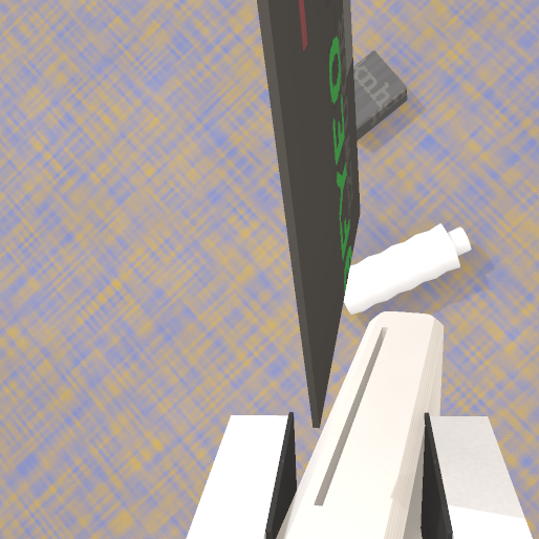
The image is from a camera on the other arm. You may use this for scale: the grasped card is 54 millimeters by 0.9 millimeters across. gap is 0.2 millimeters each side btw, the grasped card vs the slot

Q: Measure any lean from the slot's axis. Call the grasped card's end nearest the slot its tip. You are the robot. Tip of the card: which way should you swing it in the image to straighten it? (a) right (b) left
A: b

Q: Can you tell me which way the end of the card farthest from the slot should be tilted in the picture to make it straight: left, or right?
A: Right

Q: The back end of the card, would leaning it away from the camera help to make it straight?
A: Yes

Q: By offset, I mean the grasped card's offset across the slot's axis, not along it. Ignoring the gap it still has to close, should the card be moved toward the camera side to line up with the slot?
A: Yes

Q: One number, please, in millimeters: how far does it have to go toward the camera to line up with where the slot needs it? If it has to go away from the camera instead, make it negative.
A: +1 mm

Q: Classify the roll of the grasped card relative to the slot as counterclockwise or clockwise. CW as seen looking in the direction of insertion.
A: Counterclockwise

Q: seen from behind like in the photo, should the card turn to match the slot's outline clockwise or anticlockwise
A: clockwise
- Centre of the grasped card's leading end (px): (341, 299)
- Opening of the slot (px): (358, 397)
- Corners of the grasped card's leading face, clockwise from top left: (355, 217), (359, 217), (321, 421), (314, 420)
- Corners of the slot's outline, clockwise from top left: (381, 329), (387, 329), (324, 500), (315, 499)
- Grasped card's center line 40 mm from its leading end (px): (322, 42)
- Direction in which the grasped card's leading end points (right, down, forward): [0.06, 0.78, 0.63]
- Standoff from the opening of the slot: 18 mm
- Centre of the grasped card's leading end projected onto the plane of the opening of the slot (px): (344, 395)
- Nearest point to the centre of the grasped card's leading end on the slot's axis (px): (357, 301)
